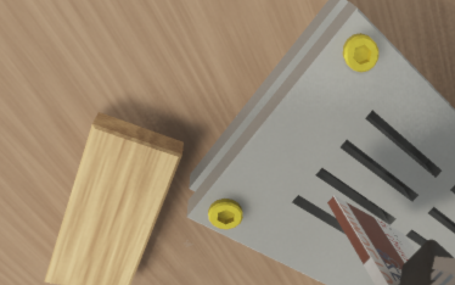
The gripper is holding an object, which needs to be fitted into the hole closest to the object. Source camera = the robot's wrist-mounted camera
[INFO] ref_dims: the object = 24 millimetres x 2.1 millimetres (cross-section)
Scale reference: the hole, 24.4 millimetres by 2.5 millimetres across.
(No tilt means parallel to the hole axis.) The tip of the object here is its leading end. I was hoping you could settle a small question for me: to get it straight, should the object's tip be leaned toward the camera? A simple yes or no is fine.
No
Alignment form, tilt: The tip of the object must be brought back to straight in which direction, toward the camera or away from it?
The tip must be brought back 11° away from the camera.
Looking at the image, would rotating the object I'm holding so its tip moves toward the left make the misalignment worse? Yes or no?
Yes
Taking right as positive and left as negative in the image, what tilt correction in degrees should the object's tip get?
6°
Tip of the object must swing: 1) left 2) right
2
